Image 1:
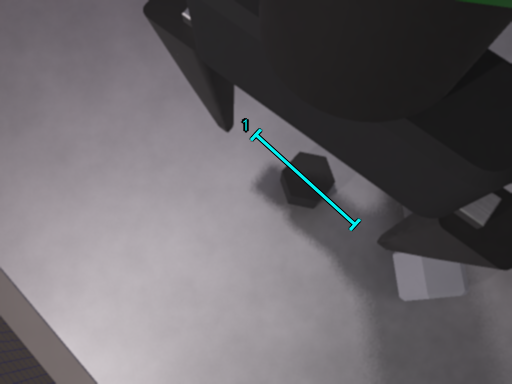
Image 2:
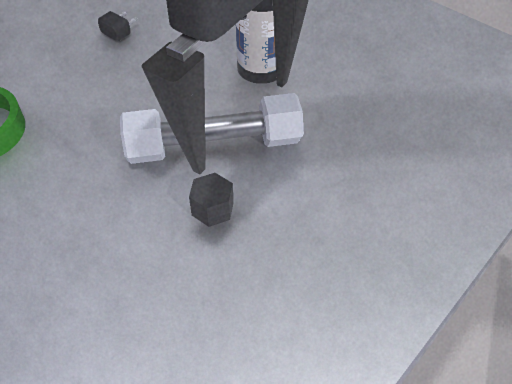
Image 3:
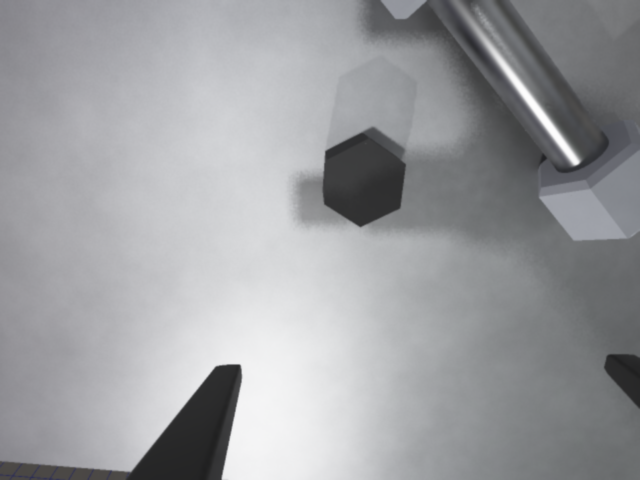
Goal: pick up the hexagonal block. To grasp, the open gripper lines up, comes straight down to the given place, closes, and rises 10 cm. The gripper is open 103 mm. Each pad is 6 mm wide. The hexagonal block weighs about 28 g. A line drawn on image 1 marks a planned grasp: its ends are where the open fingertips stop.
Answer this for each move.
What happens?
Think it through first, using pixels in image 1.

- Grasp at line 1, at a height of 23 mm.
Open fingertips: (255, 134) and (354, 224)
Way in: clear.
The fingers overlap it by 5 mm from their tips.
Width at the pads: 35 mm
Once gripped, the pads press on it head-on.
Weight: about 28 g
Center of mass: (306, 180), 2 mm horizontally from the middle of where it's gripped
The pads can hold that.
Answer: It's held firmly, and lifts cleanly.
